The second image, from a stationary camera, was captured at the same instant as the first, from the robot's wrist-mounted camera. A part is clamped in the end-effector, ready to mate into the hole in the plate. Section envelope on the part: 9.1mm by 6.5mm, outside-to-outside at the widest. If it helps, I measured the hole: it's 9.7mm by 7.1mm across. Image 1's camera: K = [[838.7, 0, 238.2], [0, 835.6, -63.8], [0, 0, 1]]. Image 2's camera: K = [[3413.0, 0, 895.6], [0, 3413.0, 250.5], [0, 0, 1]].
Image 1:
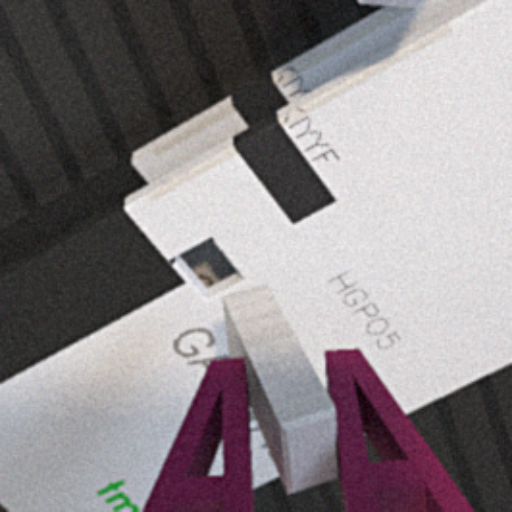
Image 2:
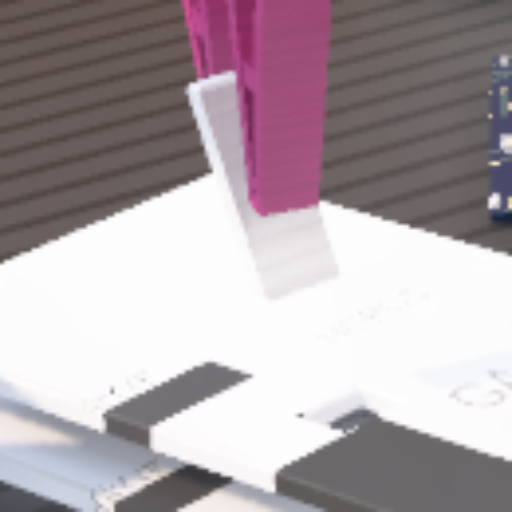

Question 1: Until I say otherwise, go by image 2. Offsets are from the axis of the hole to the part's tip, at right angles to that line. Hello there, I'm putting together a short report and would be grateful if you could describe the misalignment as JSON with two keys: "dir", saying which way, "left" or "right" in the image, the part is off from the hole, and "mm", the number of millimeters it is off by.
{"dir": "left", "mm": 5.1}

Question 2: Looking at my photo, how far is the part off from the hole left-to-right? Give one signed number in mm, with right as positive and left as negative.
-5.1 mm

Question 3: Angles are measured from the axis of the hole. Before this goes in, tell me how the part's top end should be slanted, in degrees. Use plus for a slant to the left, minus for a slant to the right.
-13°

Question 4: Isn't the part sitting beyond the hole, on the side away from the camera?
Yes

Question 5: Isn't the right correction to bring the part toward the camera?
Yes

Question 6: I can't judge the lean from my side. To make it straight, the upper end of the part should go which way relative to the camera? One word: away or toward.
toward
